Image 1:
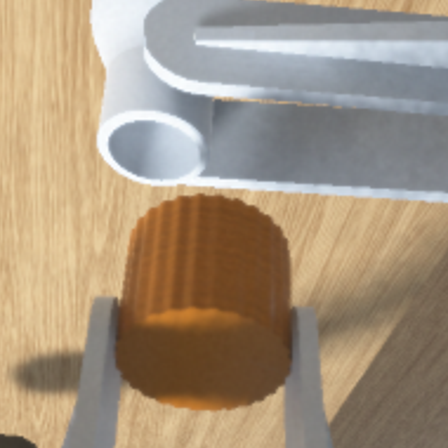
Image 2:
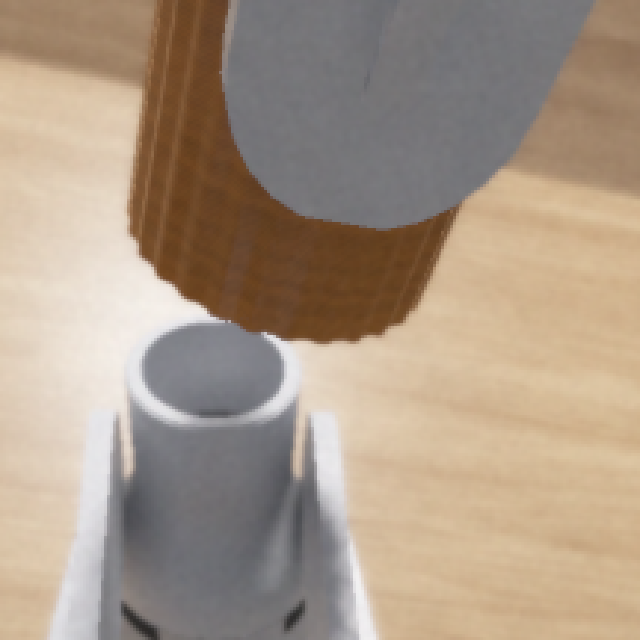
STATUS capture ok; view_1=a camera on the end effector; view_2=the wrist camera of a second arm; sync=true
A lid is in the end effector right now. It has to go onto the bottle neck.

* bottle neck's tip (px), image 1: [154, 152]
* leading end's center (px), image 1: [210, 254]
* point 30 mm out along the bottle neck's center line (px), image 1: [137, 308]
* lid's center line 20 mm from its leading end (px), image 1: [204, 360]
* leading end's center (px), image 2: [279, 243]
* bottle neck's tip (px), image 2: [213, 367]
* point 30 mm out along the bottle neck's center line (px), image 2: [212, 82]
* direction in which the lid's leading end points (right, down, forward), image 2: [-0.26, 0.61, 0.74]
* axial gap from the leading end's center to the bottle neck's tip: 22.1 mm
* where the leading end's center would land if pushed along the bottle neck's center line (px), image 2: [268, 437]
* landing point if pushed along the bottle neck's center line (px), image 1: [218, 140]

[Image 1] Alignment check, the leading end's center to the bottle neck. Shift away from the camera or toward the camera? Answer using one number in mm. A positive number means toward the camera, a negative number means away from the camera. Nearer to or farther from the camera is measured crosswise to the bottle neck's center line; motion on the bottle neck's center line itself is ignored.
-5.3

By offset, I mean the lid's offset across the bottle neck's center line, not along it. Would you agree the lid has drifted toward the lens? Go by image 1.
Yes

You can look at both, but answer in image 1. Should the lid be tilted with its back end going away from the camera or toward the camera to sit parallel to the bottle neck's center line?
away
